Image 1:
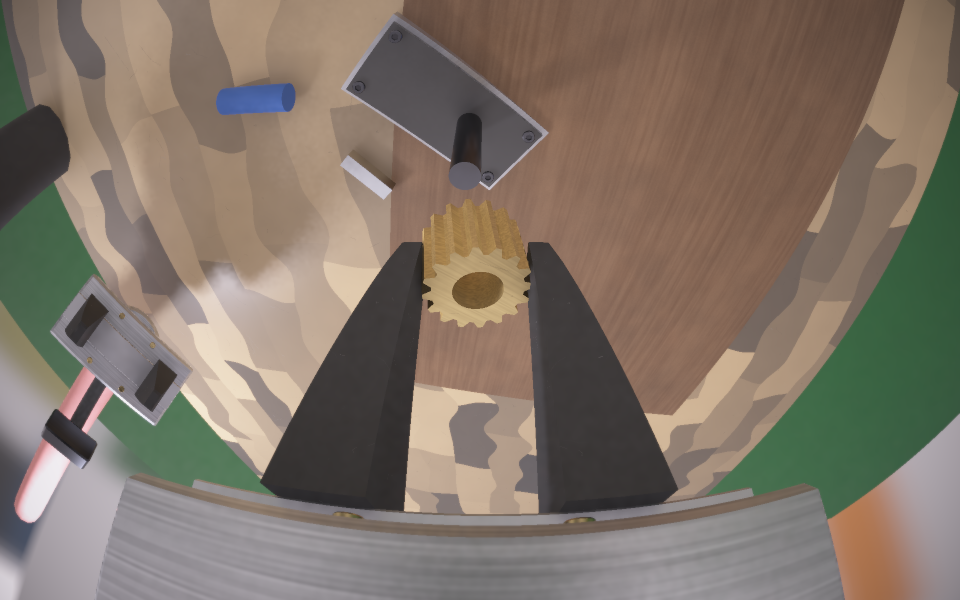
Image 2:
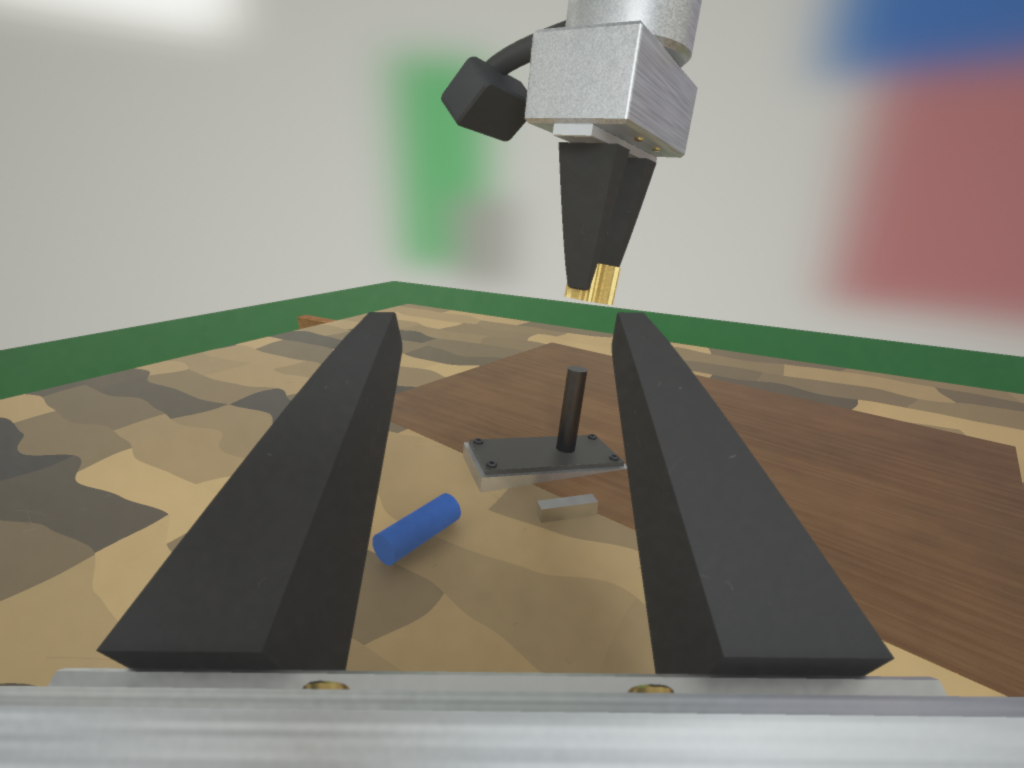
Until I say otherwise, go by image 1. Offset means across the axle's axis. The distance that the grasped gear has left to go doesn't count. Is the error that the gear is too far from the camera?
No
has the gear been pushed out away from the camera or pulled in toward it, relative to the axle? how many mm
pulled in toward the camera, 1.6 mm
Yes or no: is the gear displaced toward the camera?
Yes
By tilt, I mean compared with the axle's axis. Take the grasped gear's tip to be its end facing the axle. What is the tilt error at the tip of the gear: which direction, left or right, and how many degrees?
Left, 7°
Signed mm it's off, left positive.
-3.7 mm
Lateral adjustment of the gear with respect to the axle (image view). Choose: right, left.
Left
